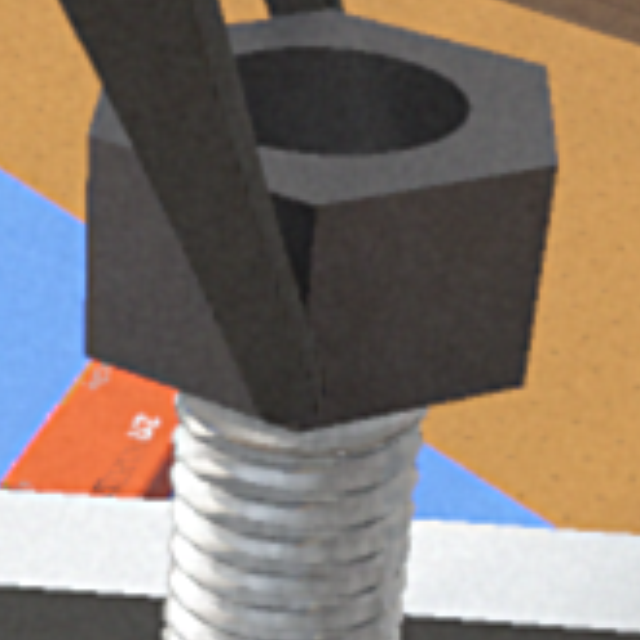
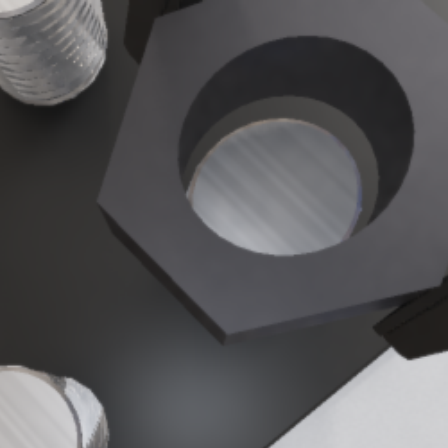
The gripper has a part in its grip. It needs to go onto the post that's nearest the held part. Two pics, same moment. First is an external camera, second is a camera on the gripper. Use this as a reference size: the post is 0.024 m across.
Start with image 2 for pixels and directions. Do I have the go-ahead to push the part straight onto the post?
Yes. It's lined up and straight, so slide it straight on.
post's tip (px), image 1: (302, 381)
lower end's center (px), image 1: (307, 317)
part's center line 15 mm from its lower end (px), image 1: (320, 159)
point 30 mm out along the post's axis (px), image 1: (328, 62)
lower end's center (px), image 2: (276, 188)
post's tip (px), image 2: (272, 199)
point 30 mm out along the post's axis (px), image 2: (295, 137)
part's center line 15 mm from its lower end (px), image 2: (287, 158)
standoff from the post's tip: 6.5 mm
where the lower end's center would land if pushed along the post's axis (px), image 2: (272, 199)
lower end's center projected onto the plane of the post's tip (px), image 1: (302, 381)
